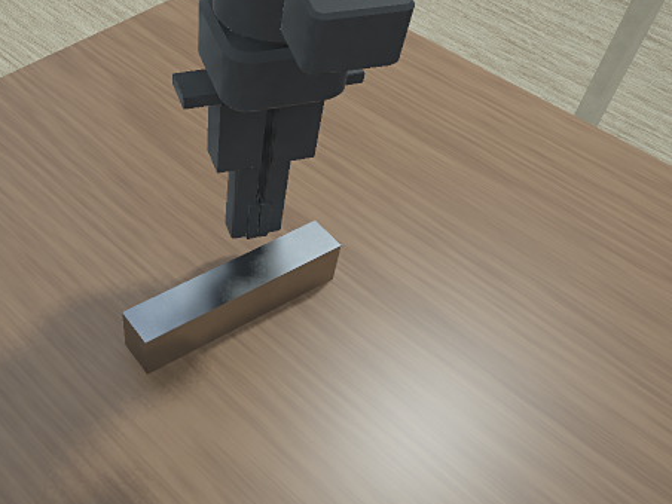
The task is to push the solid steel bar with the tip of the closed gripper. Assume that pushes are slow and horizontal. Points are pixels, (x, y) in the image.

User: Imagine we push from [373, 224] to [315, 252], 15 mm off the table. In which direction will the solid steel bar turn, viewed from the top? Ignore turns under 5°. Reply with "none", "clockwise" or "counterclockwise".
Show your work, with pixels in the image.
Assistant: In the image, it goes mostly left.
The center of mass is at [234, 294].
The push's line passes through the center of mass.
Pushing left, through the center of mass, slides it with almost no turn.
Answer: none
